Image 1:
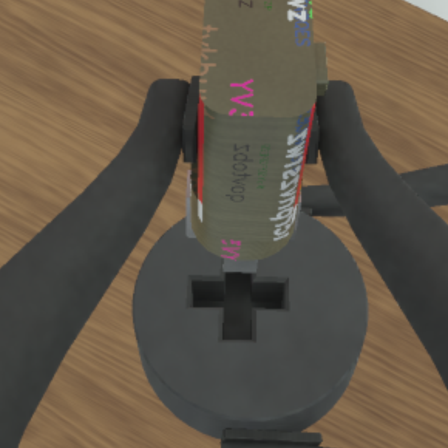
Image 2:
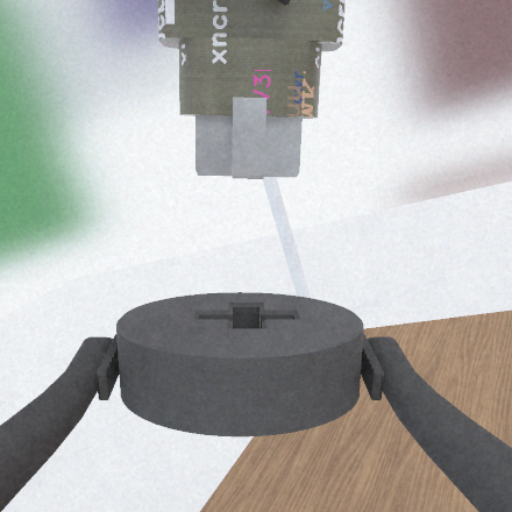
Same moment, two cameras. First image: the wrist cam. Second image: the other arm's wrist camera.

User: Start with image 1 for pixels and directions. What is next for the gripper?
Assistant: It's lined up and straight, so guide it straight in.
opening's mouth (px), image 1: [238, 292]
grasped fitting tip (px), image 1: [240, 226]
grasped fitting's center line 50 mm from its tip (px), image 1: [255, 56]
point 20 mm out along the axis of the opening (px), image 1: [239, 250]
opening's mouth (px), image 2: [246, 314]
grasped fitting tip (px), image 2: [247, 175]
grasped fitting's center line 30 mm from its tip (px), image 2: [251, 14]
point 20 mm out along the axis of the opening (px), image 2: [247, 224]
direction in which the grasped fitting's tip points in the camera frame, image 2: [-0.02, 0.94, 0.34]
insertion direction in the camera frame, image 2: [0.00, 0.95, 0.31]
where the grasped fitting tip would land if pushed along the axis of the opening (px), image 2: [246, 314]
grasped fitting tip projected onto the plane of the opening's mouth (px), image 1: [238, 292]
